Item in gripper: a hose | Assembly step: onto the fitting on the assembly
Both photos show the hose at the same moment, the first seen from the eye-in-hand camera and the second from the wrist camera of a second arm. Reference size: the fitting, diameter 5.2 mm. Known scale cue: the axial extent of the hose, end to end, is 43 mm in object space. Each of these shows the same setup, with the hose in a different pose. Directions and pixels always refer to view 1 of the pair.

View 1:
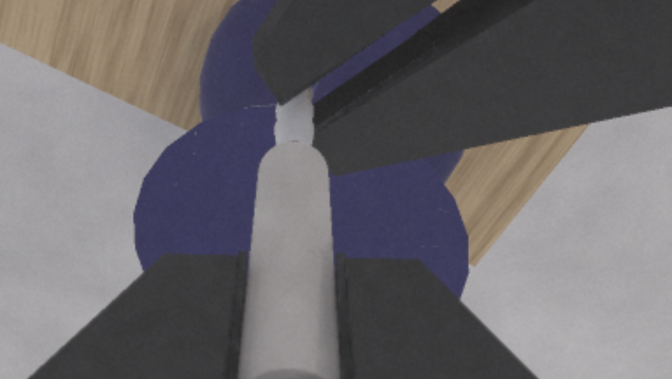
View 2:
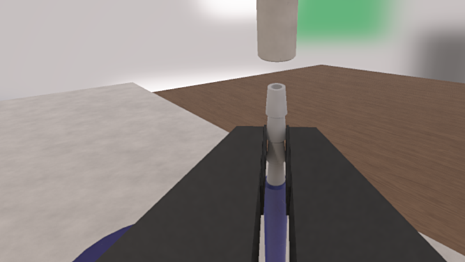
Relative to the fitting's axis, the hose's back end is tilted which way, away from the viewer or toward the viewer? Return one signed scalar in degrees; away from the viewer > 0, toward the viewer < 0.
0
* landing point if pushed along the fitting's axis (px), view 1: (293, 150)

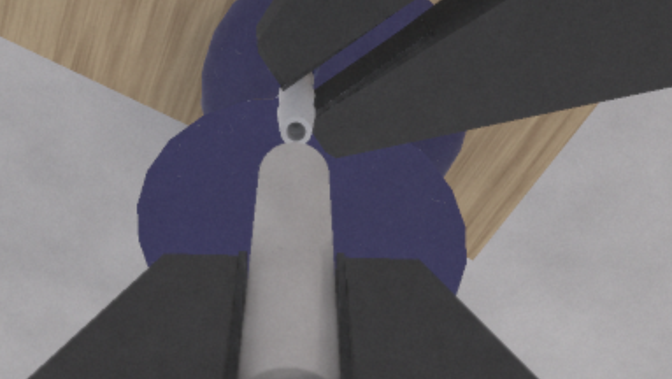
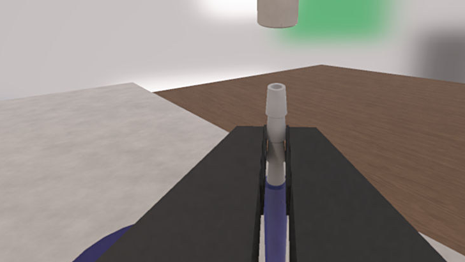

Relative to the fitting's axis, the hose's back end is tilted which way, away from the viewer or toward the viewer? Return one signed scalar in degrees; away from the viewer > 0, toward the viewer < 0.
0
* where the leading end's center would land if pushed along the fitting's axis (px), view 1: (294, 131)
